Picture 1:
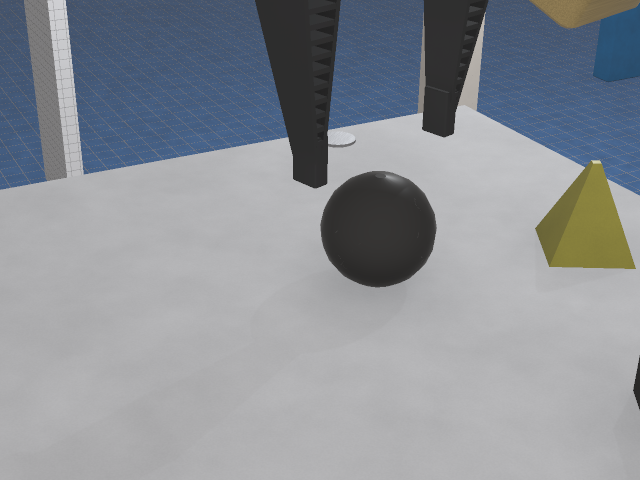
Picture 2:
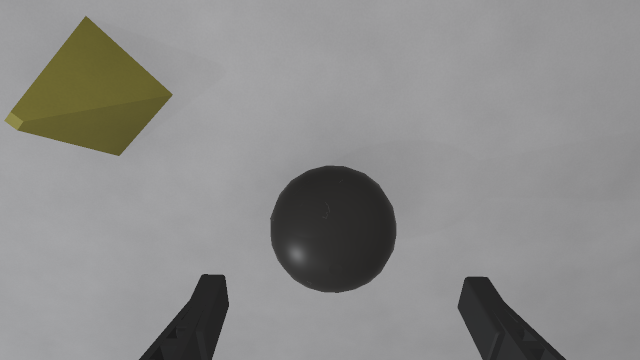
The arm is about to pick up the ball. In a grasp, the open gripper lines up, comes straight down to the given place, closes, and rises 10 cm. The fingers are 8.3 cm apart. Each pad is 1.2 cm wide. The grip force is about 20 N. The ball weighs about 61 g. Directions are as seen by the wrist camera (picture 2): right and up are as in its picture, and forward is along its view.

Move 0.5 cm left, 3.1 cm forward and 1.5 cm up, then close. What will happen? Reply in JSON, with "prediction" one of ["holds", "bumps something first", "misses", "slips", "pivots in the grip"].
{"prediction": "holds"}
